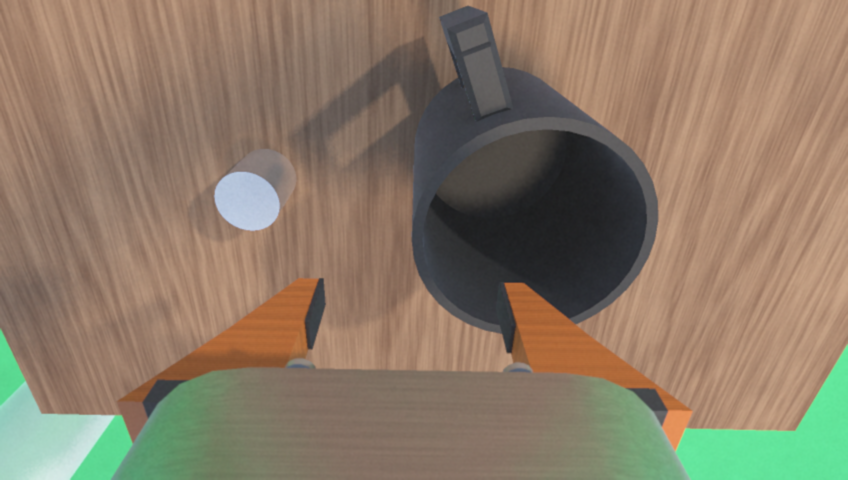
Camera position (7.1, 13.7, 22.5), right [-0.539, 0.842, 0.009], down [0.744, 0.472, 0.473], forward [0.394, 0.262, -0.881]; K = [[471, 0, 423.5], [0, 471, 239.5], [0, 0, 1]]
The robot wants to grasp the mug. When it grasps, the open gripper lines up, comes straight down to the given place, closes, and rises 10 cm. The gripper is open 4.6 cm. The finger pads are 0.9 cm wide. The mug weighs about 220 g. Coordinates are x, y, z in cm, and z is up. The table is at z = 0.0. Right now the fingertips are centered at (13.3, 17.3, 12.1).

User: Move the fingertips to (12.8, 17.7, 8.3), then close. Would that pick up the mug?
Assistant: Yes.

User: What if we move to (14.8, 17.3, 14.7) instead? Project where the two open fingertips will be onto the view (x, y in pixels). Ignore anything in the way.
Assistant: (276, 398) and (475, 401)

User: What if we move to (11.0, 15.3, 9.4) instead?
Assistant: (314, 149) and (475, 154)

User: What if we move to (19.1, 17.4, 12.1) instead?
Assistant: (242, 420) and (388, 423)

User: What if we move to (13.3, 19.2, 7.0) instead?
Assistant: (394, 235) and (517, 238)

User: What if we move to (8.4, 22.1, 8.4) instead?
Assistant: (549, 183) and (690, 187)

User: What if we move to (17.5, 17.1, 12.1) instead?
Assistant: (254, 384) and (408, 387)

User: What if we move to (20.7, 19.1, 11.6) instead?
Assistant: (275, 454) and (407, 456)
